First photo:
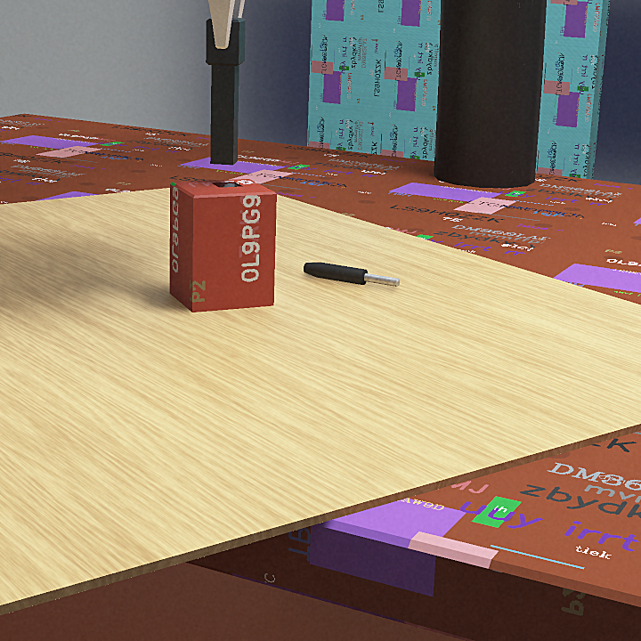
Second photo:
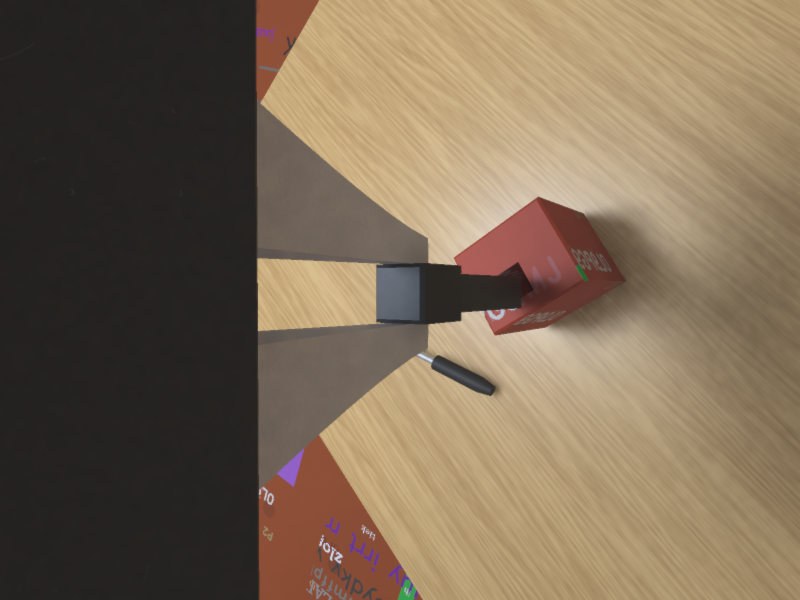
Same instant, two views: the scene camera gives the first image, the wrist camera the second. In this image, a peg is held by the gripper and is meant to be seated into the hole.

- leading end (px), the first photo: (223, 162)
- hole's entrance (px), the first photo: (226, 184)
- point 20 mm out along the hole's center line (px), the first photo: (227, 140)
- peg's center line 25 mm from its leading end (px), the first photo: (224, 106)
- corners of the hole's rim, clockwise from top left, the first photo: (210, 182), (234, 181), (243, 186), (219, 187)
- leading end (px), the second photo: (507, 292)
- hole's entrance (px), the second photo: (512, 284)
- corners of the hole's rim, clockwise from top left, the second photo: (492, 278), (518, 261), (534, 289), (507, 306)
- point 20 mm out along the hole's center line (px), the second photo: (487, 283)
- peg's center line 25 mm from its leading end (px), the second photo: (472, 292)
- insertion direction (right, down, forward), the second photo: [0.57, -0.02, 0.82]
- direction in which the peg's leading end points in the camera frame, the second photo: [0.57, -0.02, 0.82]
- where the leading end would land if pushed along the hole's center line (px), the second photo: (518, 292)
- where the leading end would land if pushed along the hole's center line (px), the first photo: (223, 183)
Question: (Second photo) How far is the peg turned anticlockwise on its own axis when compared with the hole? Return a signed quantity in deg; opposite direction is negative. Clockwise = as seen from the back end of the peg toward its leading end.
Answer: -31
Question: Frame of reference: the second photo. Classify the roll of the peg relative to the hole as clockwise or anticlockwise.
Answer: clockwise
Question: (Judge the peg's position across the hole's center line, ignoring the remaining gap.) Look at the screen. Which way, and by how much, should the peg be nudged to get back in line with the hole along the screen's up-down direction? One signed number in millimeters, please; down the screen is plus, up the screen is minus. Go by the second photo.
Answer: -3 mm
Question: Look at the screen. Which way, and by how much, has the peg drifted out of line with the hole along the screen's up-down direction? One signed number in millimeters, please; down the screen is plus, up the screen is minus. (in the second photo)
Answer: +3 mm
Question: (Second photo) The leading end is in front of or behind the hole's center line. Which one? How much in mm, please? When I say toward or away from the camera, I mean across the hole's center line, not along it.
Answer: 2 mm in front
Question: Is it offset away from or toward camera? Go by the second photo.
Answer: Toward
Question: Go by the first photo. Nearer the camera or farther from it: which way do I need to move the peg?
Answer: Nearer the camera.
